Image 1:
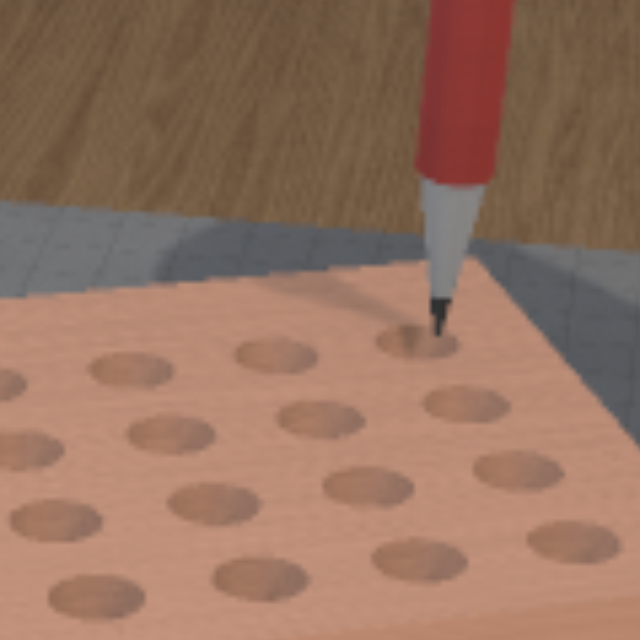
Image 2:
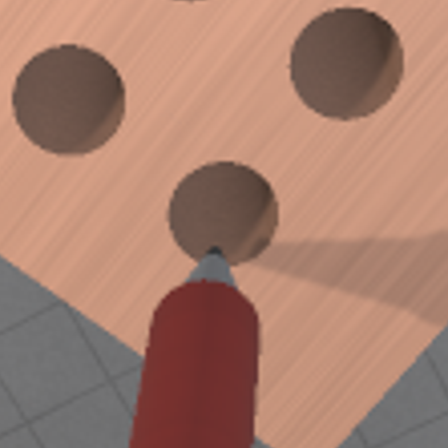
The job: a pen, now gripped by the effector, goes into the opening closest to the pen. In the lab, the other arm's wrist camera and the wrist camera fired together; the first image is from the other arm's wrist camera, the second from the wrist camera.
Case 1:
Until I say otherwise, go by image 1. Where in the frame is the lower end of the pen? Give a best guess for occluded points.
(437, 333)
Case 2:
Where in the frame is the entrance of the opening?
(417, 342)
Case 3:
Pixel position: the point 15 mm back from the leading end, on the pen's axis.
(454, 173)
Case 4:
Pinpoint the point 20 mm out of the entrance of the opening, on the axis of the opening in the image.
(429, 120)
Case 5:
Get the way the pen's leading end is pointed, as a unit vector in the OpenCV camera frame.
[-0.08, 0.76, 0.64]
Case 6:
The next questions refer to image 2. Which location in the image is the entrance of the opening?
(223, 215)
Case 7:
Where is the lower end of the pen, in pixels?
(215, 250)
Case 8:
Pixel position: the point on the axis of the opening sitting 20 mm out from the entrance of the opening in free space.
(232, 329)
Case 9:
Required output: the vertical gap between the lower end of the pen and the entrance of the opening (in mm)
0.2
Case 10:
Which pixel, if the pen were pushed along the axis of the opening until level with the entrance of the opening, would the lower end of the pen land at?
(215, 249)
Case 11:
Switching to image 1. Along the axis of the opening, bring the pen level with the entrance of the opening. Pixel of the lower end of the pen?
(437, 335)
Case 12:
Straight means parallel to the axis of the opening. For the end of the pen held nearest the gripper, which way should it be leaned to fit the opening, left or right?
left
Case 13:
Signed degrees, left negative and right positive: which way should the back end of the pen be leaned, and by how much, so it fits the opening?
-3°
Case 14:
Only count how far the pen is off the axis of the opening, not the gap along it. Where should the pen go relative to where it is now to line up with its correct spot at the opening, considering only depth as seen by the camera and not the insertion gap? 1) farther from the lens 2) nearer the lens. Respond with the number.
2
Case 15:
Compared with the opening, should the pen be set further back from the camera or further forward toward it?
Further forward
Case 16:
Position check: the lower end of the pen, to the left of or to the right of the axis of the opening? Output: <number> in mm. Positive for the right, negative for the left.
1.7
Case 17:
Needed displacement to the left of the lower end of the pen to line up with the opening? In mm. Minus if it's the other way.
1.7
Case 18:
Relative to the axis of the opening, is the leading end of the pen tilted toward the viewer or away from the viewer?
Away
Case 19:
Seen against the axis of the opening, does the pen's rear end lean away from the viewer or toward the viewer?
Toward
